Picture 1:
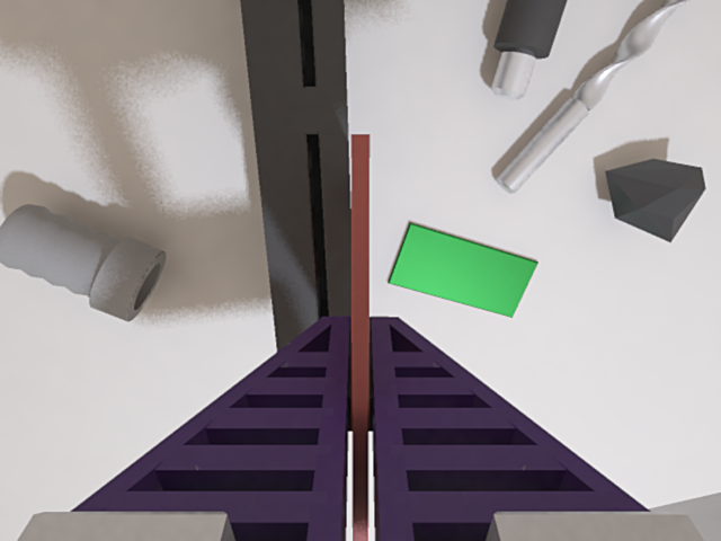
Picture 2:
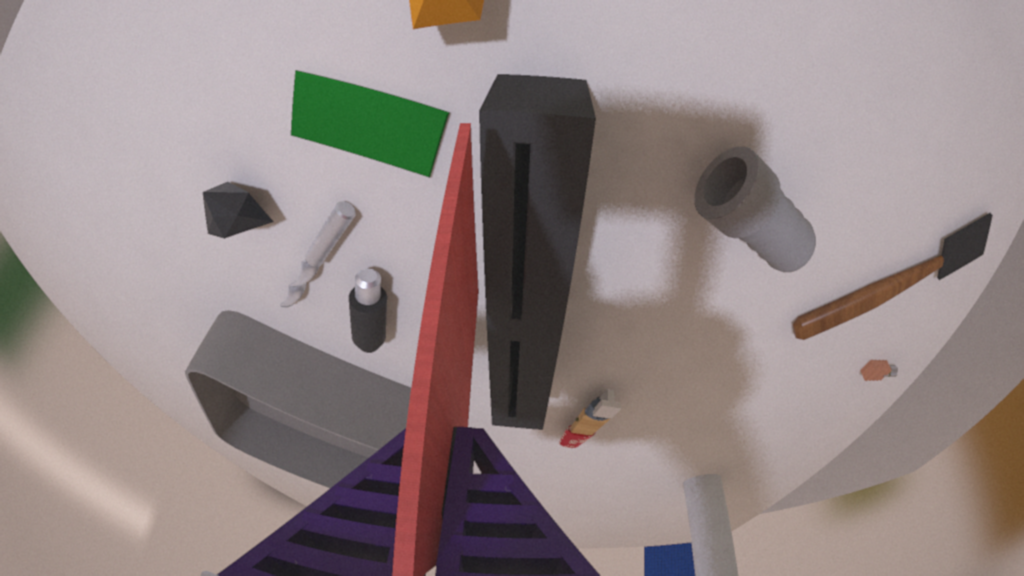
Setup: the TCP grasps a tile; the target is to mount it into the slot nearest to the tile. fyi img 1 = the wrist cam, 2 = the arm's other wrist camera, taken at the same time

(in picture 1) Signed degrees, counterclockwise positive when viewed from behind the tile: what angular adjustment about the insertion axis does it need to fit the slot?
+2

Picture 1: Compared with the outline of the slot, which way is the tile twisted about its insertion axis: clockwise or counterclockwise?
It's twisted clockwise.

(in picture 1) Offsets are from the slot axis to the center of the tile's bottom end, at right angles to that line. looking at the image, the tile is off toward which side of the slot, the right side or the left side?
the right side

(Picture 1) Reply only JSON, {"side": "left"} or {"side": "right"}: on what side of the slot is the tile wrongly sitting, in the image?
{"side": "right"}

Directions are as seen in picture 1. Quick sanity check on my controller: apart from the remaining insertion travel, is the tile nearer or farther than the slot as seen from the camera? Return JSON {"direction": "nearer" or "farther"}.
{"direction": "farther"}

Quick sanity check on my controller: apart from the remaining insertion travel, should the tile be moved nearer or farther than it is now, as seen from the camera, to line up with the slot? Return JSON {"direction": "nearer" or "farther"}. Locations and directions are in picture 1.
{"direction": "nearer"}

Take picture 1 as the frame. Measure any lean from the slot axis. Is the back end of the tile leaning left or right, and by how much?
Left, 3°

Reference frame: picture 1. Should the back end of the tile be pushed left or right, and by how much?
Right, 3°

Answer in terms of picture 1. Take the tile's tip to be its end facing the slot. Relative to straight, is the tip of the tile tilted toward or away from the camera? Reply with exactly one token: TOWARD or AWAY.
AWAY
